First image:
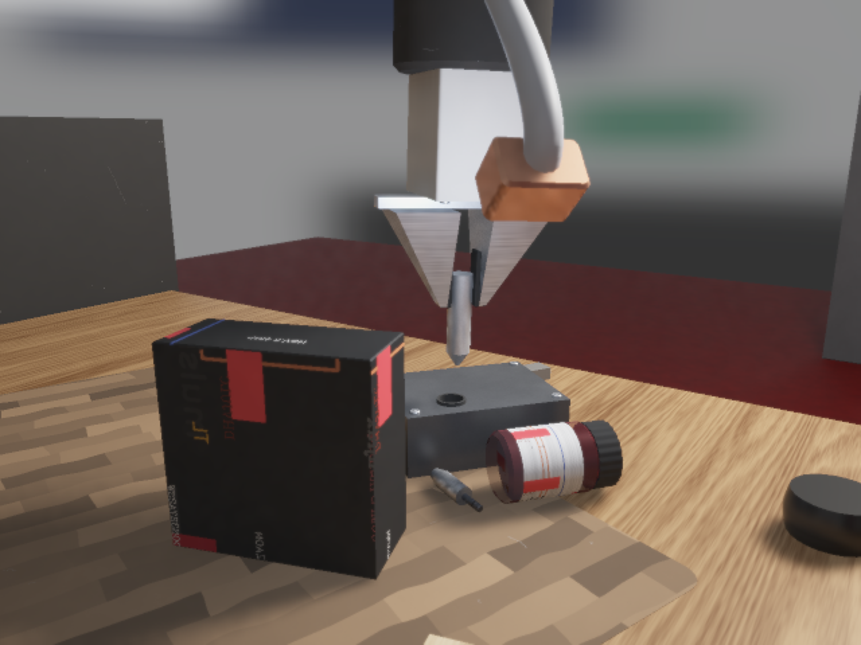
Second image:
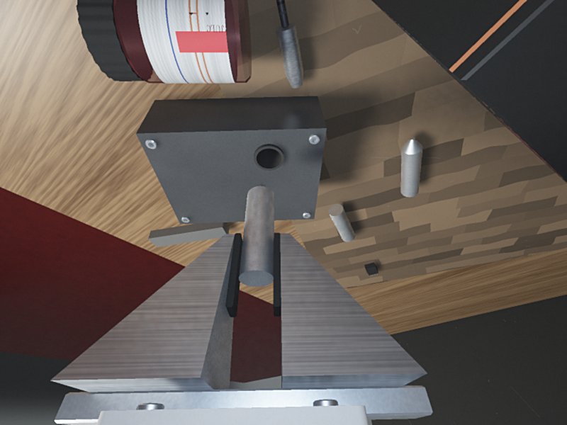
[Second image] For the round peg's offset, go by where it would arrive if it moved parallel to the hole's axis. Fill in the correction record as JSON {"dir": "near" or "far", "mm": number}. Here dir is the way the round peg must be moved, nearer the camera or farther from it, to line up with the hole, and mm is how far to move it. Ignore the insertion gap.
{"dir": "near", "mm": 1.8}
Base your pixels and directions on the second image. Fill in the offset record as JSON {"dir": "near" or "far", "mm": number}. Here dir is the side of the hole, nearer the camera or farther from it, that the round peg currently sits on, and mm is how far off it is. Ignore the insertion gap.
{"dir": "far", "mm": 1.8}
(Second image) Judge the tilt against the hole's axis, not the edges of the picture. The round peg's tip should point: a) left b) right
a
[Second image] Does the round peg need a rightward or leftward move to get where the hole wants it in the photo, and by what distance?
Rightward, 3.7 mm
